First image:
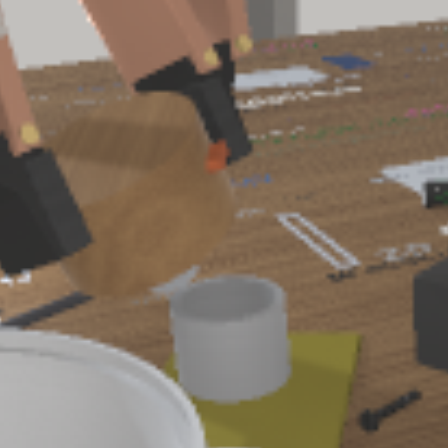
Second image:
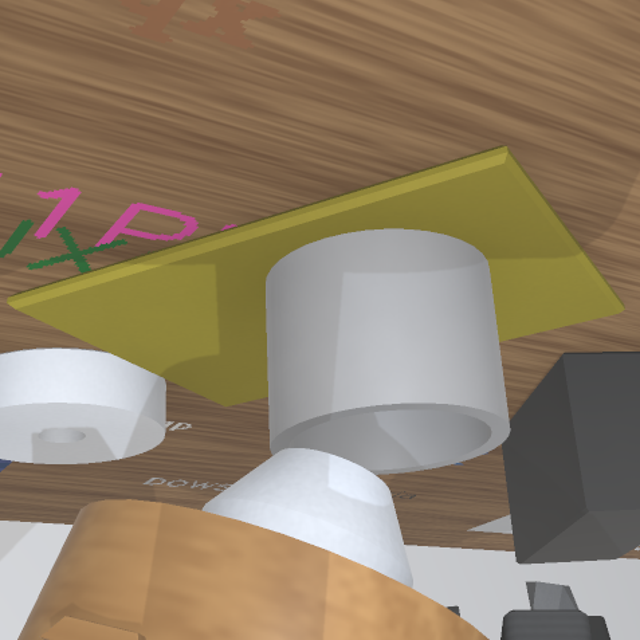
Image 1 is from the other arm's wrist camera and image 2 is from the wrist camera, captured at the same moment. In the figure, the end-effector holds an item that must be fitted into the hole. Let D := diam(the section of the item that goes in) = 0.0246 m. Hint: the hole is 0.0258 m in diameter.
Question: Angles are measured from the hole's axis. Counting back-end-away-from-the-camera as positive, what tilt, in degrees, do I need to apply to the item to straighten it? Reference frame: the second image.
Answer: 6.0 degrees
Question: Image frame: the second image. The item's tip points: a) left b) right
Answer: b
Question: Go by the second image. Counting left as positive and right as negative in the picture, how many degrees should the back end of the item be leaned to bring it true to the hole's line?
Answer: -22.1°
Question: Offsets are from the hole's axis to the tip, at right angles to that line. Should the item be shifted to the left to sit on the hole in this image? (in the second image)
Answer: No
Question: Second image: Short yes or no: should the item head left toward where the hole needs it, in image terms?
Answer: No
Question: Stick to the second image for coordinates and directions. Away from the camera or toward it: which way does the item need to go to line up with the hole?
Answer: away
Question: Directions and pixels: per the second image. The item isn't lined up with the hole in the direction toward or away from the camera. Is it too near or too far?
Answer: Too near
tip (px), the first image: x=173, y=275
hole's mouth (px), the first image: x=226, y=298
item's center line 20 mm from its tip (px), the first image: x=141, y=216
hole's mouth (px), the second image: x=390, y=442
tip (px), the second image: x=333, y=476
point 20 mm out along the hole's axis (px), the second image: x=403, y=605
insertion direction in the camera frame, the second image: [-0.08, -0.89, 0.44]
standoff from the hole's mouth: 6.9 mm
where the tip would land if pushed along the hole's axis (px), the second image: x=330, y=419
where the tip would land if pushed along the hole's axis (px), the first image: x=176, y=299
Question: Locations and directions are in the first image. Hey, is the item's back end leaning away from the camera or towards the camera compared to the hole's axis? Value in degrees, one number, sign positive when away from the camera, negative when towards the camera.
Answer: -13.2
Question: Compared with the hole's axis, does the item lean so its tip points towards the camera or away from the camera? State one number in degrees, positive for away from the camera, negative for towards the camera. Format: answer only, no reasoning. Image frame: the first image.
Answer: 13.2
